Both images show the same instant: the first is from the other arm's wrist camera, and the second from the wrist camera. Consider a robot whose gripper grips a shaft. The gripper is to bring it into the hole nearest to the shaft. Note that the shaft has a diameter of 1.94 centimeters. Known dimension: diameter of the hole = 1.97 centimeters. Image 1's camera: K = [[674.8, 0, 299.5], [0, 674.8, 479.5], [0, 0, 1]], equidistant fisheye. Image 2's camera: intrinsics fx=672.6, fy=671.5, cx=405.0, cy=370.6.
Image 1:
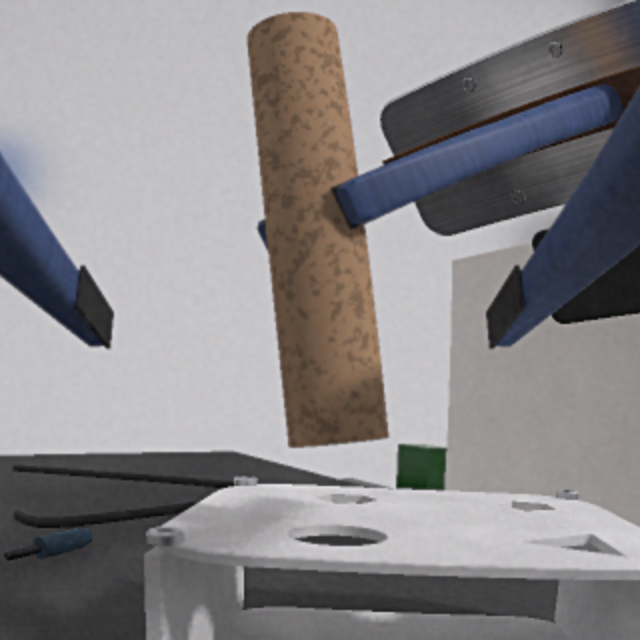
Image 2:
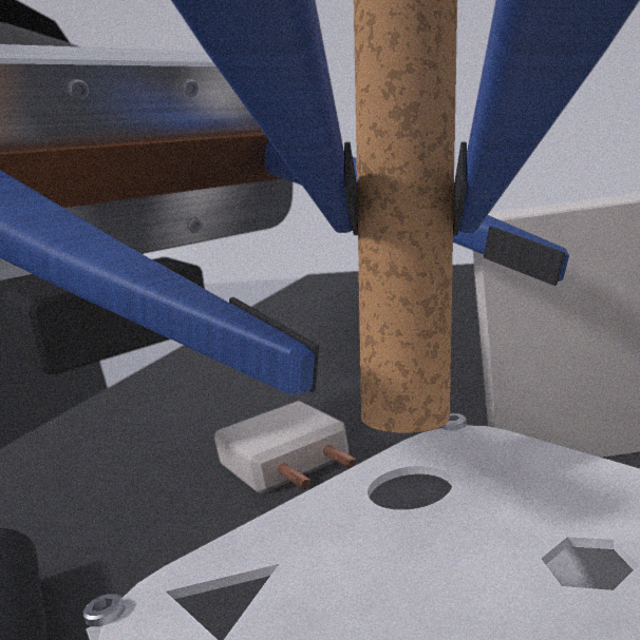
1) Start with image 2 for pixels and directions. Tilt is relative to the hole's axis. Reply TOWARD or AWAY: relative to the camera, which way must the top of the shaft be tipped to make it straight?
TOWARD

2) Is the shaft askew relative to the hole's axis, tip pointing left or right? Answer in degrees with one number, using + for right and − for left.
-7
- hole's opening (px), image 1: [337, 534]
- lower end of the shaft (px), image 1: [338, 442]
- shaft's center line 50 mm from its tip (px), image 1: [311, 193]
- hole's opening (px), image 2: [409, 486]
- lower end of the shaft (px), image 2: [405, 417]
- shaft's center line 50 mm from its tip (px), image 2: [405, 181]
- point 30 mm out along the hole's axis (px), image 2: [393, 364]
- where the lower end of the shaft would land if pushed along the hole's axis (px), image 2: [414, 487]
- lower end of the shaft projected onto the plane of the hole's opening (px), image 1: [335, 533]

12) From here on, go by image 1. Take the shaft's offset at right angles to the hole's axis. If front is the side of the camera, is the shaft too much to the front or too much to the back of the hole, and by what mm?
Too much to the back, 1.3 mm.

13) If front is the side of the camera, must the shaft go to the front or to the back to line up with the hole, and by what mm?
To the front, 1.3 mm.

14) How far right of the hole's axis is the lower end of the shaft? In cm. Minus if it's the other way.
-0.04
